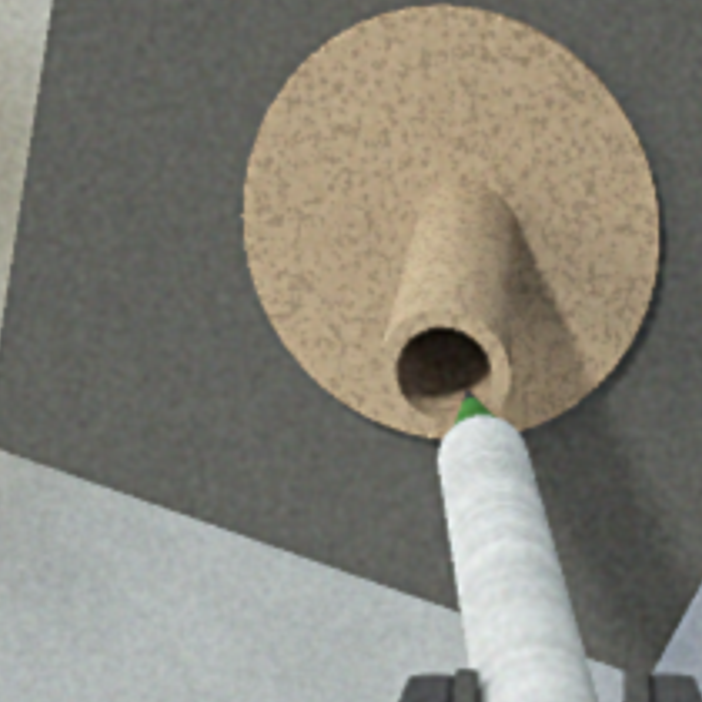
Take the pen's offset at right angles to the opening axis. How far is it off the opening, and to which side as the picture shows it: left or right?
2.9 mm to the right

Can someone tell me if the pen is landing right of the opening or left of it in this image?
It's landing right of it.

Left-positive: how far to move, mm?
2.9 mm

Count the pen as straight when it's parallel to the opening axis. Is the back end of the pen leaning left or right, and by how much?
Right, 7.1°

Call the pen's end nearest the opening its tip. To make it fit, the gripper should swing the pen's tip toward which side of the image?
Right

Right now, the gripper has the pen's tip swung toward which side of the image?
Left

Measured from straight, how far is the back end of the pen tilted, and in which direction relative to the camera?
3.9°, toward the camera

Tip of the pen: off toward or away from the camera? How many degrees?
Away, 3.9°

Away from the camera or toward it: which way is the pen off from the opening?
away

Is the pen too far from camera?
Yes
